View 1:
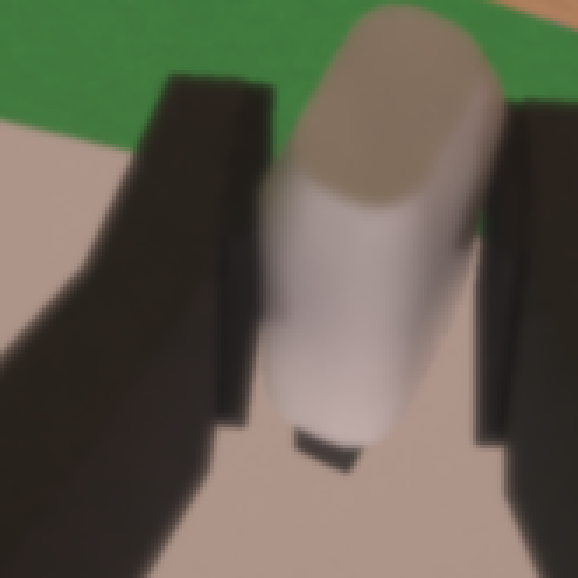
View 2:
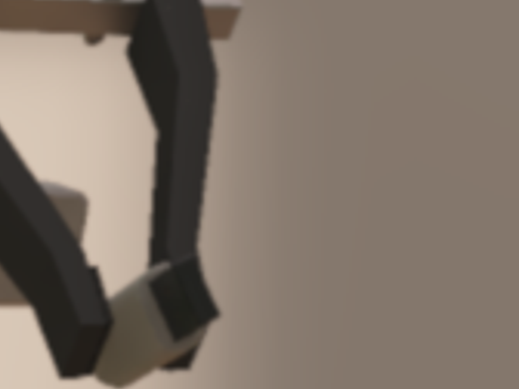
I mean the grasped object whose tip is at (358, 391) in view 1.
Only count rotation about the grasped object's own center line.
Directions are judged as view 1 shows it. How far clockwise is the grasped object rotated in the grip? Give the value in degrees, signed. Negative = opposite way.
22
